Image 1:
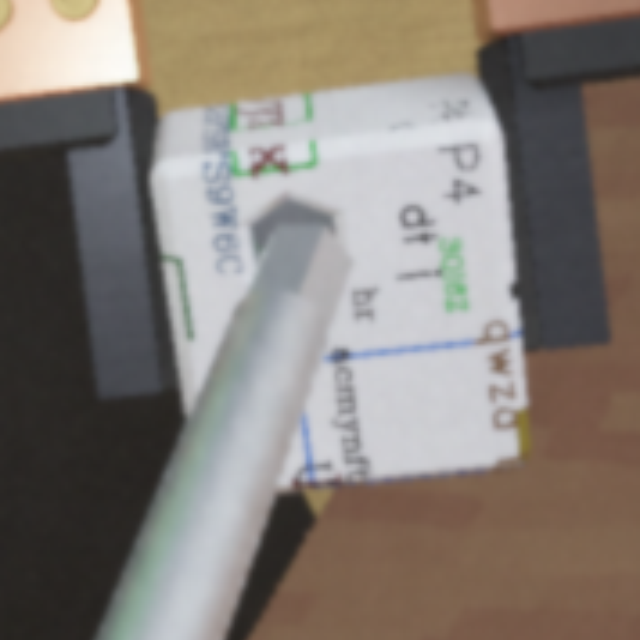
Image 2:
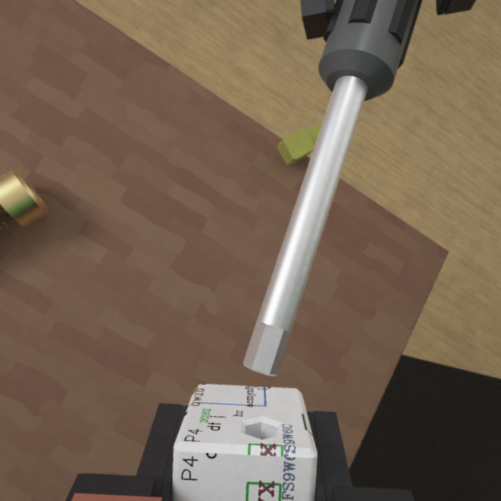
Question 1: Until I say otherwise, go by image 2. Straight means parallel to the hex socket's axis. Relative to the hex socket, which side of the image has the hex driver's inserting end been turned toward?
Left

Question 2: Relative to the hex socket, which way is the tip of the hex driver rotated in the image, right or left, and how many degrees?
Left, 16 degrees

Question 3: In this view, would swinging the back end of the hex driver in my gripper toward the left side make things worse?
No

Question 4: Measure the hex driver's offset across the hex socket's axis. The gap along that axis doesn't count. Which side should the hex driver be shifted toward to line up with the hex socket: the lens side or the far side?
the far side

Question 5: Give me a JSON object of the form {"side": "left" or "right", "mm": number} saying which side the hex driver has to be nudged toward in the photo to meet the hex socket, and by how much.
{"side": "right", "mm": 1}

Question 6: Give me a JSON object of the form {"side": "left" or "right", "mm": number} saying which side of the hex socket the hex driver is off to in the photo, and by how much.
{"side": "left", "mm": 1}

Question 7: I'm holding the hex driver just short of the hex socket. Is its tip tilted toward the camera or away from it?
Toward the camera.

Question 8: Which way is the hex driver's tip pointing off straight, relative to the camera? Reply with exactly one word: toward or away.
toward

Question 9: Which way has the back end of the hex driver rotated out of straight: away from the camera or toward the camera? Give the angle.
Away from the camera, 14°
